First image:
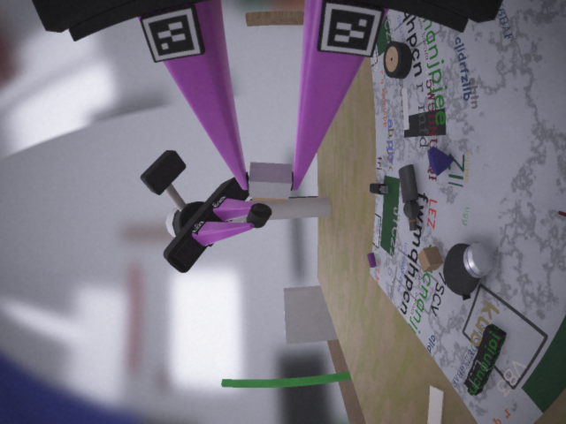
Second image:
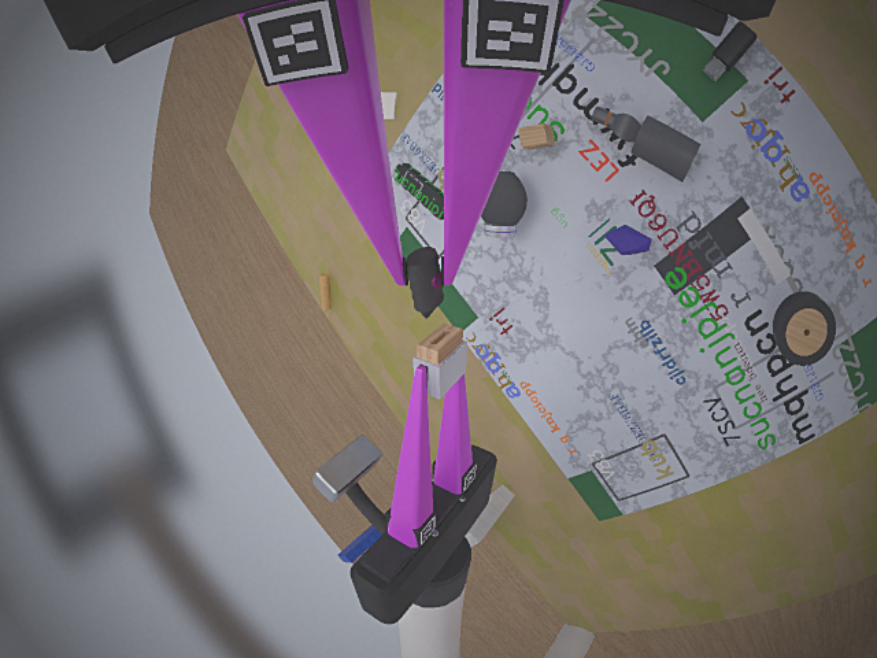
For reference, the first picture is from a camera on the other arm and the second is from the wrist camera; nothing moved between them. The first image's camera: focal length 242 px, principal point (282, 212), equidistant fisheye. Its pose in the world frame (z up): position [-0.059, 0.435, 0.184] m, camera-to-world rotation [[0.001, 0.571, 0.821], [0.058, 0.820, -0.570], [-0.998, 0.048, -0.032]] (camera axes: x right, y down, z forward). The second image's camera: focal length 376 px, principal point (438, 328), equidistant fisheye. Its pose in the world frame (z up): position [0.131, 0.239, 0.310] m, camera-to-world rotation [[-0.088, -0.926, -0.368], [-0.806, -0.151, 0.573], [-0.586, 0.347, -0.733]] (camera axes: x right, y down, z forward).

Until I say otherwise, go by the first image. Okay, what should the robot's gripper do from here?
Tilt the gripped component's back end 12 deg to the right, pivoting on its tip. Twist it 4 deg clockwise, as seen from its back end. Shift the gripped component 3 mm to the right and 3 mm further from the camera. Then slide it straight in.
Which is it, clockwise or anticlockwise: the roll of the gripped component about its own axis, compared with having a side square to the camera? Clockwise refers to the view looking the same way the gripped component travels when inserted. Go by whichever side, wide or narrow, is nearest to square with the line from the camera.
clockwise
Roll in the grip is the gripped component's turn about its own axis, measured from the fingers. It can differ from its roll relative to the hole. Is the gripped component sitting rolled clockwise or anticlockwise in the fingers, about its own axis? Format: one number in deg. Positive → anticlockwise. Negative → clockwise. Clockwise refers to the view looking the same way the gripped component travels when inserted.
-28
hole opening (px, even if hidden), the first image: (268, 194)
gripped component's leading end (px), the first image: (263, 206)
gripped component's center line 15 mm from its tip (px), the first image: (258, 215)
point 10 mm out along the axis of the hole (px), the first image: (268, 201)
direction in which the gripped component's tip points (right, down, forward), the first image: [0.30, -0.42, -0.86]
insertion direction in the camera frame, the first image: [0.10, -0.44, -0.89]
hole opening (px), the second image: (440, 336)
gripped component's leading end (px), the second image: (431, 311)
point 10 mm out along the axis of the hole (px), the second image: (440, 316)
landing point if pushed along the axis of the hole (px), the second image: (431, 337)
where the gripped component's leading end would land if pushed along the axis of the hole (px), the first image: (263, 197)
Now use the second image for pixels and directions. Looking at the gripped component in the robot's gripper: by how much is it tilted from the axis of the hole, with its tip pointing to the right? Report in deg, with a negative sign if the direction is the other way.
+7
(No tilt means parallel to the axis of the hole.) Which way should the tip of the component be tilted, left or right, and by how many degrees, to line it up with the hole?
Left, 7 degrees
